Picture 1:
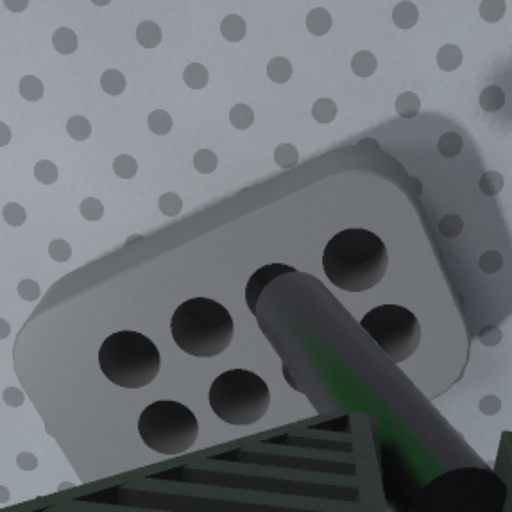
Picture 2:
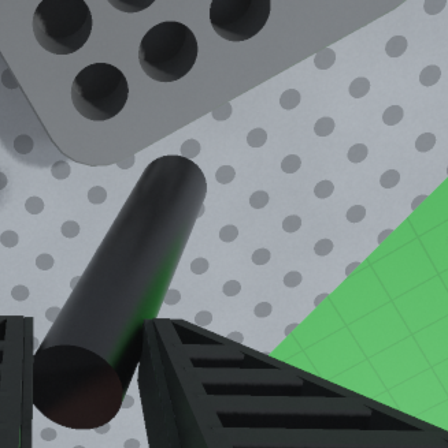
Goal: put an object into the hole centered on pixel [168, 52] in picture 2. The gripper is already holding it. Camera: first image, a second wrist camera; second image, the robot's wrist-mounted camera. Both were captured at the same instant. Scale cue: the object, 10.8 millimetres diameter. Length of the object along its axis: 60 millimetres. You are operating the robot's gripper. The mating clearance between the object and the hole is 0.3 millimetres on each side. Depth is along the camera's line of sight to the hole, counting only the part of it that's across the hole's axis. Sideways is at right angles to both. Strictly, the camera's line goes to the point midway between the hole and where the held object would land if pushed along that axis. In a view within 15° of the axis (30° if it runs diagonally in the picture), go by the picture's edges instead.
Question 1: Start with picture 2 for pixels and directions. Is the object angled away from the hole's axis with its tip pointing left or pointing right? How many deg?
right, 16°

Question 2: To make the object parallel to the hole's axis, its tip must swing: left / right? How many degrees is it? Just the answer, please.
left, 16°

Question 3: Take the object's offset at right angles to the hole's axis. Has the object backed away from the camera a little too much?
Yes

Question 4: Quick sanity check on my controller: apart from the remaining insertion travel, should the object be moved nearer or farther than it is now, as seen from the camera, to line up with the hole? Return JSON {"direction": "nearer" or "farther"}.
{"direction": "nearer"}
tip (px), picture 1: (293,309)
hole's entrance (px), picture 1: (277,294)
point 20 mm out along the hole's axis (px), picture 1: (270,335)
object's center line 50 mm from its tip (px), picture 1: (422,472)
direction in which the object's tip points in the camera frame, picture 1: [-0.26, -0.46, 0.85]
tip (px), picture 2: (172,187)
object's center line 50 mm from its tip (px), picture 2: (95,343)
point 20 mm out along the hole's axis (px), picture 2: (182,77)
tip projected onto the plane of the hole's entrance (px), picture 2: (146,115)
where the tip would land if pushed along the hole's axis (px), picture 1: (302,228)
